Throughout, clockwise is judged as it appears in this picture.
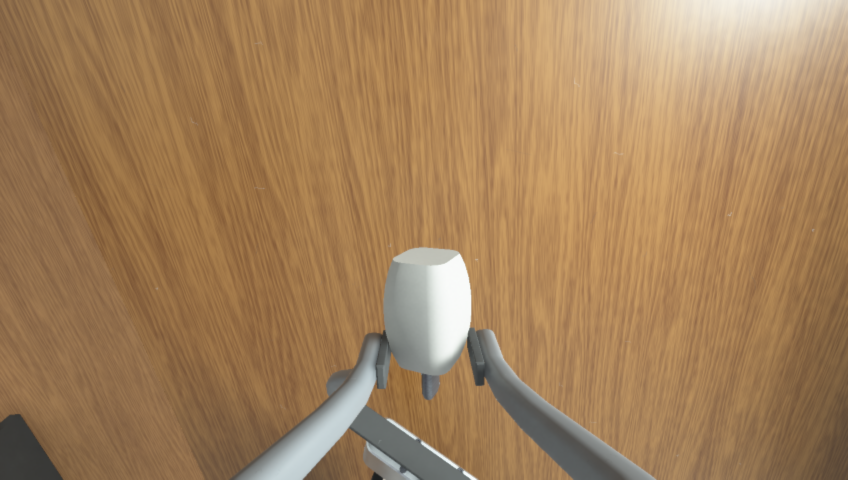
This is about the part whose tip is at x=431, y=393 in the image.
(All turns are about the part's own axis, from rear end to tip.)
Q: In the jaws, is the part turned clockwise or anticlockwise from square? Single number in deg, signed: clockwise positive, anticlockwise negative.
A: +26
